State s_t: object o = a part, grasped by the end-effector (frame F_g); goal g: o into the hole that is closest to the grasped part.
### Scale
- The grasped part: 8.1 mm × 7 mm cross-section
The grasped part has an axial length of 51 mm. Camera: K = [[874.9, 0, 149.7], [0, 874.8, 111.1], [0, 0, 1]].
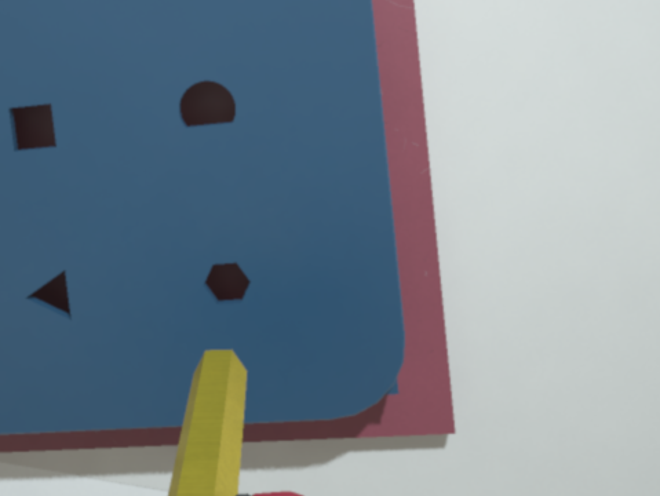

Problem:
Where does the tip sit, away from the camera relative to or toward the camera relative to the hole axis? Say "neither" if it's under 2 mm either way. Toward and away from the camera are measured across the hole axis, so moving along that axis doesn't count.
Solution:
Away
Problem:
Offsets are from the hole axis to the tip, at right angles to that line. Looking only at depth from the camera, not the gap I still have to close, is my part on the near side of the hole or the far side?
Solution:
It's on the far side.
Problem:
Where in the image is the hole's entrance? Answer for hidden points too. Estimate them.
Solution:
(226, 283)
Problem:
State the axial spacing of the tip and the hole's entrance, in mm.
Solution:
30
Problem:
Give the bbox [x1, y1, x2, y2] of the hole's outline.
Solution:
[204, 262, 249, 304]
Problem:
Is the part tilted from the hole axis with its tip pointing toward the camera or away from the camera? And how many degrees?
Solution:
2° toward
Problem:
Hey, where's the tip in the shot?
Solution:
(220, 372)
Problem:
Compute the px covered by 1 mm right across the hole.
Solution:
5.4
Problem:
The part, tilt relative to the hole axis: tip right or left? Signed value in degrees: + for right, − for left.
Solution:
-1
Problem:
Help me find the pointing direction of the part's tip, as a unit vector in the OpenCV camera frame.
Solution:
[0.14, -0.12, 0.98]
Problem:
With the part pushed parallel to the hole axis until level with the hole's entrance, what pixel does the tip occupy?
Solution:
(232, 311)
